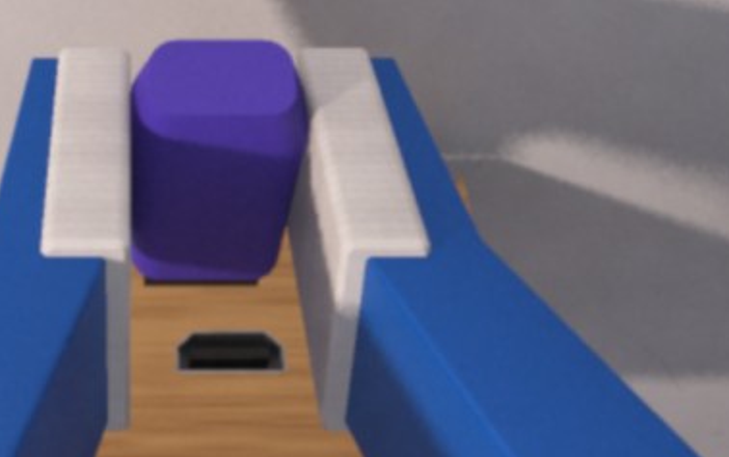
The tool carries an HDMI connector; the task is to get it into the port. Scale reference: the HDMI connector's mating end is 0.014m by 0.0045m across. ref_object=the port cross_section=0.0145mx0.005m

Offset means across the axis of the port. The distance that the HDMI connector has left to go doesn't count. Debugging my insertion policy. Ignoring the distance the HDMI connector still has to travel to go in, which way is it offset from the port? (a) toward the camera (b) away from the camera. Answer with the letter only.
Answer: b
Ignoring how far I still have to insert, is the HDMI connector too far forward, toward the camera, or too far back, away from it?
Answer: It's too far back.
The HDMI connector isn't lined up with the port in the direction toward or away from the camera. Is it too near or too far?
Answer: Too far
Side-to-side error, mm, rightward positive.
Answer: -5.2 mm
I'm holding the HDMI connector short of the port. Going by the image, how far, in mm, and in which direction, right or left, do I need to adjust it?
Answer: 5.2 mm, right
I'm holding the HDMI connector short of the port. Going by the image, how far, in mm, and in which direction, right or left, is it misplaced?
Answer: 5.2 mm, left
